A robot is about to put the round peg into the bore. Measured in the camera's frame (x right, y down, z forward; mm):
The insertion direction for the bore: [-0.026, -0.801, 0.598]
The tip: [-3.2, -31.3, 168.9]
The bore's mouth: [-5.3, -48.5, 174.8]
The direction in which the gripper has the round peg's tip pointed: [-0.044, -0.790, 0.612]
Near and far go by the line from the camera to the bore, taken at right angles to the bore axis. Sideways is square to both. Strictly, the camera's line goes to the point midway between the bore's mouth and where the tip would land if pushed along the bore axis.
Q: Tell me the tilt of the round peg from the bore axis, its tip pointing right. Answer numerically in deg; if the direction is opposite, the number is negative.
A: -1

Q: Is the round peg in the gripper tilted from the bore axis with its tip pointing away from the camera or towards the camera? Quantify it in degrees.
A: 1 degree away

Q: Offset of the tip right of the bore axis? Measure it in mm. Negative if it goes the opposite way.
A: 2

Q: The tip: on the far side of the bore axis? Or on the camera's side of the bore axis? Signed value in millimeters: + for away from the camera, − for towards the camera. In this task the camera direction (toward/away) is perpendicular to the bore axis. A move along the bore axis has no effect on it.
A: 6
